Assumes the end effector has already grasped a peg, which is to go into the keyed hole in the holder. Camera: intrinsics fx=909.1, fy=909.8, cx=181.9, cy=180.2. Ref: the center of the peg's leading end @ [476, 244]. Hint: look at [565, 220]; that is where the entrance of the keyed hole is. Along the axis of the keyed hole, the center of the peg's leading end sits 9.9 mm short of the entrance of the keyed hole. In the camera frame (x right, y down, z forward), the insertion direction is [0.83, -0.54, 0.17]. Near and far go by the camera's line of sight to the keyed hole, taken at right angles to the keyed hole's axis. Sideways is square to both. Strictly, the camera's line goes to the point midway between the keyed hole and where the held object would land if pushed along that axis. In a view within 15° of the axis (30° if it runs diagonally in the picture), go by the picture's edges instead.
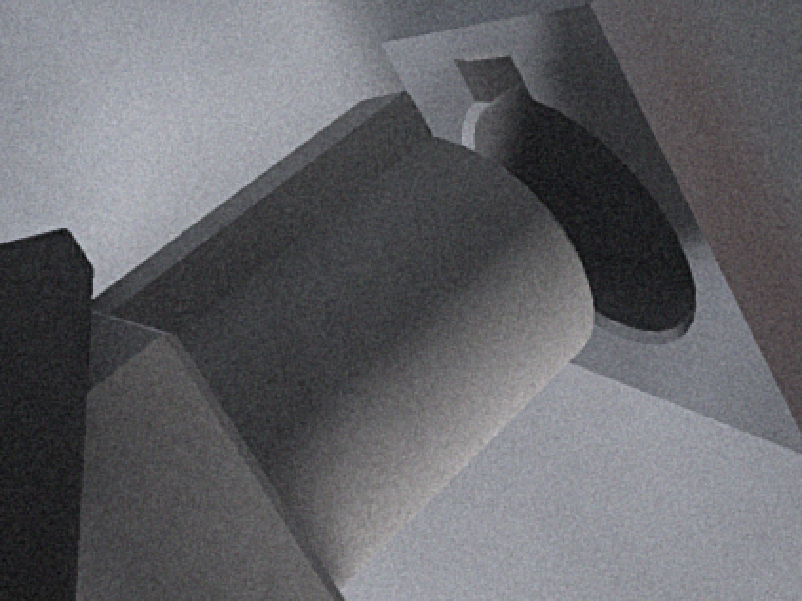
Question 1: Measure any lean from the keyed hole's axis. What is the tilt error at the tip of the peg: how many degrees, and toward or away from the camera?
9.9° away from the camera
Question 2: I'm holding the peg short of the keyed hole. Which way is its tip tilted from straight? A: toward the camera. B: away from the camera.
B
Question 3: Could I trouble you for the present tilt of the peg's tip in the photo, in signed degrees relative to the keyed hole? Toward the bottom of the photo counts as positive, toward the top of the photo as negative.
-4.9°
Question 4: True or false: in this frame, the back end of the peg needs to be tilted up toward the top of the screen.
True
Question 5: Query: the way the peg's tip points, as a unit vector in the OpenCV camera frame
[0.76, -0.54, 0.35]
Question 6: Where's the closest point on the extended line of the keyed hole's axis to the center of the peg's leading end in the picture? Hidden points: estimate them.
[494, 271]
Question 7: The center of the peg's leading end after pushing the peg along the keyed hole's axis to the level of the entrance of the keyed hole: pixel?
[546, 193]
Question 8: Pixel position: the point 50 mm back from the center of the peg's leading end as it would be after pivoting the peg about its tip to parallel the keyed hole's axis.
[78, 527]
